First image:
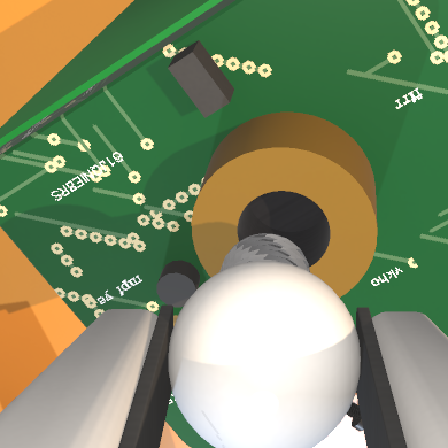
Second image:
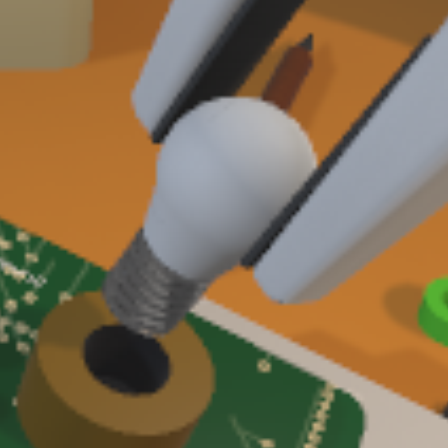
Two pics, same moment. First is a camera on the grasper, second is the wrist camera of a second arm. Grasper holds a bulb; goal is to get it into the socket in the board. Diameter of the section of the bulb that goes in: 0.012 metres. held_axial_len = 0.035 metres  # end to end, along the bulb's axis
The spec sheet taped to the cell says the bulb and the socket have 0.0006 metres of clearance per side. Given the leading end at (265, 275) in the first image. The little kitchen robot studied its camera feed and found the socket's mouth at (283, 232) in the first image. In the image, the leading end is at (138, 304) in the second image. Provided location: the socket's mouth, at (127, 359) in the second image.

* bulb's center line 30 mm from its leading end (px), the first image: (264, 380)
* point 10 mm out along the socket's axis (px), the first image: (278, 270)
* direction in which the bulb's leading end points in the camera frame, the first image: [-0.01, -0.17, 0.99]
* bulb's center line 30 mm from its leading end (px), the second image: (259, 148)
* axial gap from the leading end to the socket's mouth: 0.0102 m
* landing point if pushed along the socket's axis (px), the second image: (117, 352)
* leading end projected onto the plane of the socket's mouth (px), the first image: (272, 236)

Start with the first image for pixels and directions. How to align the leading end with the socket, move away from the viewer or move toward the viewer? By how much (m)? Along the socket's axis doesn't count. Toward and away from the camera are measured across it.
toward, 0.0009 m

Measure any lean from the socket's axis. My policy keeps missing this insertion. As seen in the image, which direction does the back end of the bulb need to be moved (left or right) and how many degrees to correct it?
Left, 3 degrees

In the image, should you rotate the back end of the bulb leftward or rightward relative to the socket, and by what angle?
Leftward, 3°

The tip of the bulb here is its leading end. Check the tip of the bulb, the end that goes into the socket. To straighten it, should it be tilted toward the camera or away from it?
Toward the camera

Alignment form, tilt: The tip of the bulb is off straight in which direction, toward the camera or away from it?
The tip is off straight by 12° away from the camera.

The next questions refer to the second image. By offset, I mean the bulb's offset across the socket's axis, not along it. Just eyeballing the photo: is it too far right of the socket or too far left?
It's too far left.

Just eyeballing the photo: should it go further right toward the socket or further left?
It should go further right.

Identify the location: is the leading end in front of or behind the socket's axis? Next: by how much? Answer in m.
behind, 0.0005 m
